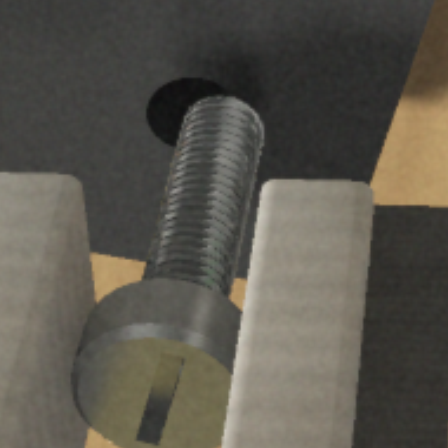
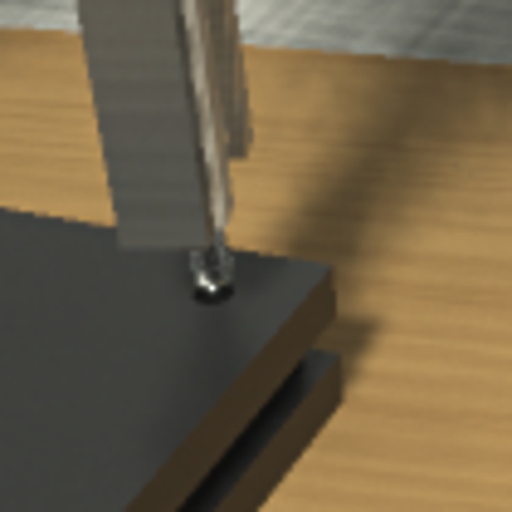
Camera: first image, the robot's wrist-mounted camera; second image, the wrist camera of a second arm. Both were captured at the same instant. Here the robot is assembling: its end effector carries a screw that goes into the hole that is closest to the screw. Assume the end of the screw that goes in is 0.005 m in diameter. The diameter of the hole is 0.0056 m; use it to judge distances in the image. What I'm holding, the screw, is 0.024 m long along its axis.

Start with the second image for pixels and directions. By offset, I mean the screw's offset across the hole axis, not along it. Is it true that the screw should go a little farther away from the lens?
No
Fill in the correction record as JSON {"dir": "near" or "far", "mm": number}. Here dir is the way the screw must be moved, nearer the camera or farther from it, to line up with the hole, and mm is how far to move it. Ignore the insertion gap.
{"dir": "near", "mm": 1.9}
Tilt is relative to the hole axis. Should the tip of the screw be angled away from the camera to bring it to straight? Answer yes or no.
no
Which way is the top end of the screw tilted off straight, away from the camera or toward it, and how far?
Toward the camera, 7 degrees
